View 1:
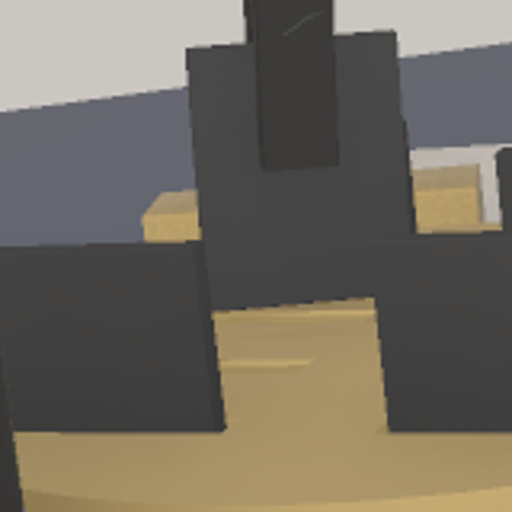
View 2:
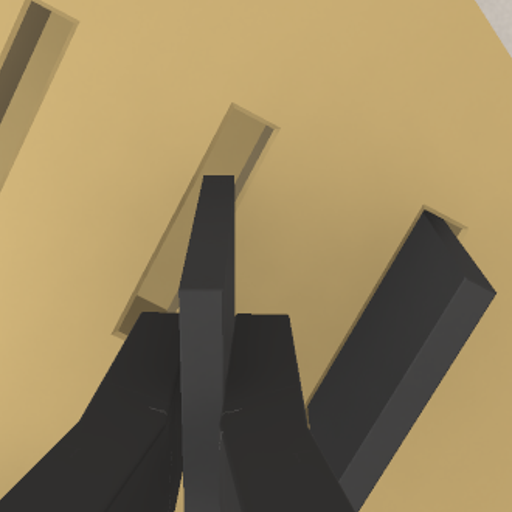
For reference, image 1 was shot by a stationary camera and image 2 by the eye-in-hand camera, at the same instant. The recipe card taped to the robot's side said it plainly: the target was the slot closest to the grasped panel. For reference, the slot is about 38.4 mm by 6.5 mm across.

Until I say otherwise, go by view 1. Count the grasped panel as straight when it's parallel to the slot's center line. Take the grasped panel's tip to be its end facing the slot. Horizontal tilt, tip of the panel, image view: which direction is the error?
Left
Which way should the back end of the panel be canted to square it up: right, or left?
It should be canted left.
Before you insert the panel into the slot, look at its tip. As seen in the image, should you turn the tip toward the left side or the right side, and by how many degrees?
The right side, 2 degrees
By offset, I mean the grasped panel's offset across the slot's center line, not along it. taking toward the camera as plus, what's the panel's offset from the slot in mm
-5 mm
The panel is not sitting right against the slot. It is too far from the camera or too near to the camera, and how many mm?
Too far from the camera, by 5 mm.
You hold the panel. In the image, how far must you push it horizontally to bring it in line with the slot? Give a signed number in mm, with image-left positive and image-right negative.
+8 mm
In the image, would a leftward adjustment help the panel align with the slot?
Yes
